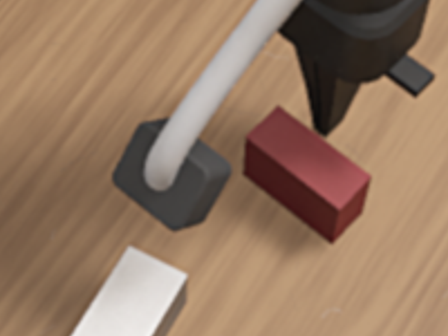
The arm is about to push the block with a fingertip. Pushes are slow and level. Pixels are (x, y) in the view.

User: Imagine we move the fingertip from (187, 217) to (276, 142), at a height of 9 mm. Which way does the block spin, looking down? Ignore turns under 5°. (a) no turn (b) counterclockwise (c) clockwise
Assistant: c
